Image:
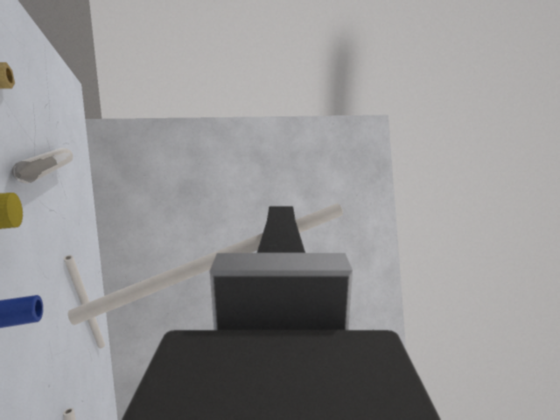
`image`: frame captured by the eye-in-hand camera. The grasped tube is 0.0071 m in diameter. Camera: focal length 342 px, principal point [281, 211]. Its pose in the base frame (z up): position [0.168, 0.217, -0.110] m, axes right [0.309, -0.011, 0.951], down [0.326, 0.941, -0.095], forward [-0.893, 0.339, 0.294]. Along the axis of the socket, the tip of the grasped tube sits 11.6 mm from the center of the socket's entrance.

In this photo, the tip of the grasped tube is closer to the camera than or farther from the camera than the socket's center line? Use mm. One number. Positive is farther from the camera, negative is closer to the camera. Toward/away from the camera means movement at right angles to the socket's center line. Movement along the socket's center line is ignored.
3
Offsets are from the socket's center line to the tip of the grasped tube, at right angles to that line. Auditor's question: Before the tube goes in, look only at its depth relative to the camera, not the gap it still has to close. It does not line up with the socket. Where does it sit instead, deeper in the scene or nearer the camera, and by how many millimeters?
Deeper in the scene, 3 mm
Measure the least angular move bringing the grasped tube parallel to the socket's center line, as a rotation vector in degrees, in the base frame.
[-16, 1, 0]
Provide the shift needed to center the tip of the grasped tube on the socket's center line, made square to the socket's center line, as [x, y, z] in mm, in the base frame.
[-0.6, -6.9, 0.0]
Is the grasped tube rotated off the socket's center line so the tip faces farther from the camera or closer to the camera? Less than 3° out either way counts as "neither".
Farther
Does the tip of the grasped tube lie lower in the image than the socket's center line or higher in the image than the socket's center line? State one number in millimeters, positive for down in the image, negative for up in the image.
6
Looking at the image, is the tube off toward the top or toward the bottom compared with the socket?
It's off toward the bottom of the image.
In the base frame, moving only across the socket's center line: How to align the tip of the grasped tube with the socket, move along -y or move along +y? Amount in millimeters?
-y, 7 mm
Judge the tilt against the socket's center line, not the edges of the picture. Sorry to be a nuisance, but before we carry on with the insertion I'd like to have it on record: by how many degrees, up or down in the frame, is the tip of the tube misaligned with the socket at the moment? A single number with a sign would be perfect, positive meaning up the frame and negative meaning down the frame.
-14°
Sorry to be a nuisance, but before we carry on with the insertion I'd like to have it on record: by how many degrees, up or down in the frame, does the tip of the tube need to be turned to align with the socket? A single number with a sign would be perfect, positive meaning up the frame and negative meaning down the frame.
+14°
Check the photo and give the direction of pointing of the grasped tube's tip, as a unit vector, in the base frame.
[0.02, 0.28, -0.96]
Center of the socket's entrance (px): [38, 308]
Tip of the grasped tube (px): [72, 317]
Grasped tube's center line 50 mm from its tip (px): [182, 272]
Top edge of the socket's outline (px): [38, 299]
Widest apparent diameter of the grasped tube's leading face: 16 px
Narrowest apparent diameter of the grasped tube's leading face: 7 px
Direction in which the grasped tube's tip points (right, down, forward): [-0.91, 0.36, -0.20]
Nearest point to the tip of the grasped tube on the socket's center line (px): [69, 303]
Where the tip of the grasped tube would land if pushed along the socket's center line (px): [41, 322]
